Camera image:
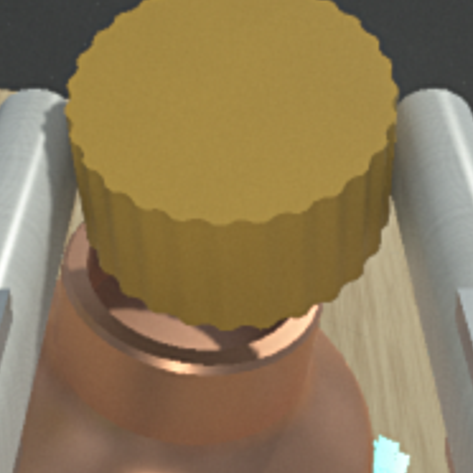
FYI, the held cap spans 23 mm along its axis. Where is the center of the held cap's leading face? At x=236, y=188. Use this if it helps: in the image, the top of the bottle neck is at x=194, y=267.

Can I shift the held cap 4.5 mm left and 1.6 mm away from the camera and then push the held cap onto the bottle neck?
No. Tilt the held cap's upper end 9° right and 16° away from the camera, pivoting on its leading end. Then make that move, and push it straight on.

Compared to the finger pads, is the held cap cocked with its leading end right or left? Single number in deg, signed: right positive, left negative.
2

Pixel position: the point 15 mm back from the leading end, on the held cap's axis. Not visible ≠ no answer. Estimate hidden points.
x=233, y=124

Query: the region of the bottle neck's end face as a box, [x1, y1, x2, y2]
[67, 188, 319, 365]

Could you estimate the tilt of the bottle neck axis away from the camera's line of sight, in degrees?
51

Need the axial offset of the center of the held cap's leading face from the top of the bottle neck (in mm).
17.9

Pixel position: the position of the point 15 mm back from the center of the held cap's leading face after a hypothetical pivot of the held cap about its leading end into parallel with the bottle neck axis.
x=250, y=109

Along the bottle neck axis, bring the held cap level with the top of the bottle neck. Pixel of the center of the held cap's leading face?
x=219, y=278
